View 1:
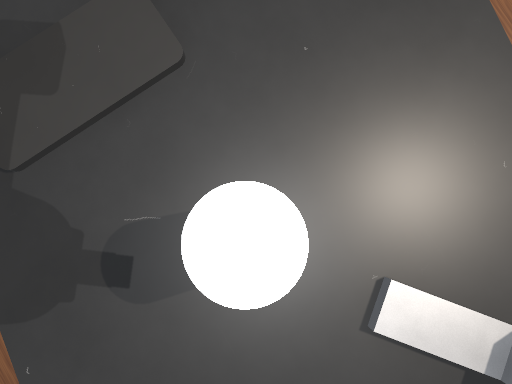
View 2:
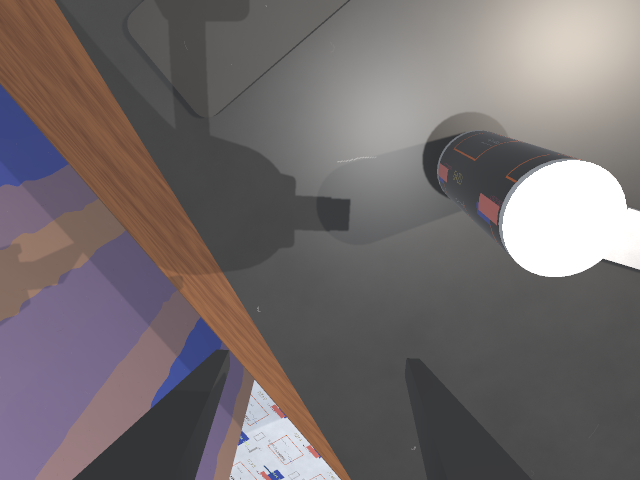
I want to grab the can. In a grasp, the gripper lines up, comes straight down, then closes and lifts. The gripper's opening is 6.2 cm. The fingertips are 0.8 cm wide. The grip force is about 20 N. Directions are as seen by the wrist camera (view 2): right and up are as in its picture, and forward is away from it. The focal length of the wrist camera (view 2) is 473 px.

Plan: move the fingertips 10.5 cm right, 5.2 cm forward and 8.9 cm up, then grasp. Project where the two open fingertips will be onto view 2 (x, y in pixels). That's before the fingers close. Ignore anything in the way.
[478, 138] and [612, 143]

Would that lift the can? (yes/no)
no
